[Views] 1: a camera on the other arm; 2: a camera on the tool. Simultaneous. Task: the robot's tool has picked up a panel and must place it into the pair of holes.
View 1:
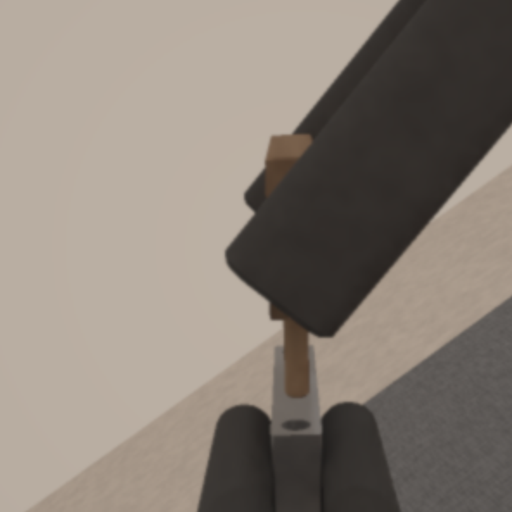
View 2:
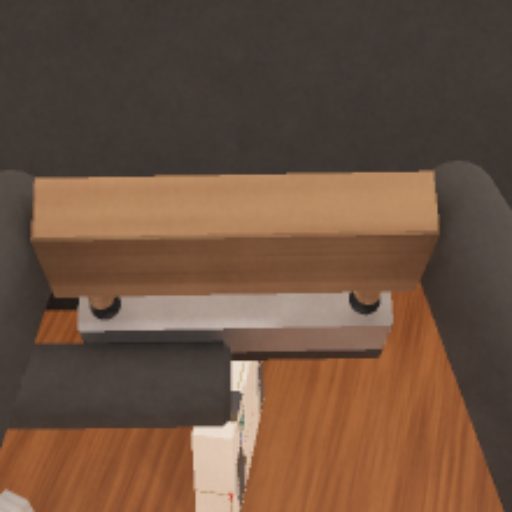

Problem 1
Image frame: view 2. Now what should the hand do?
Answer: It's lined up and straight, so guide it straight in.
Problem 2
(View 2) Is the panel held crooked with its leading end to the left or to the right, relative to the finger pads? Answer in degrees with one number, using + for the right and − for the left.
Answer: 0
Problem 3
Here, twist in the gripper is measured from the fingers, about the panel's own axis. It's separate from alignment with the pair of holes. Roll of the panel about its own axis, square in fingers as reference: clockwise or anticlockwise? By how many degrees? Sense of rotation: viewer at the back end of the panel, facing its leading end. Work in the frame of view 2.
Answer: 0°
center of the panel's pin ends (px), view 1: (296, 358)
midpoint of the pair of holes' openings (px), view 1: (295, 384)
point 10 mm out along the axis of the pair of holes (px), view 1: (294, 337)
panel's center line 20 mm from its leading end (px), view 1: (294, 263)
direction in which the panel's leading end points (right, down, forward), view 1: [0.02, 0.98, 0.19]
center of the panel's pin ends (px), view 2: (234, 294)
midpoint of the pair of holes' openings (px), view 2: (234, 301)
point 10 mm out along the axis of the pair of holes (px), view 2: (234, 284)
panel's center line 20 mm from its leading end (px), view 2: (234, 258)
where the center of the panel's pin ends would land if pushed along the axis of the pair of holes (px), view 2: (234, 303)
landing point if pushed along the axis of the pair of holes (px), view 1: (296, 384)
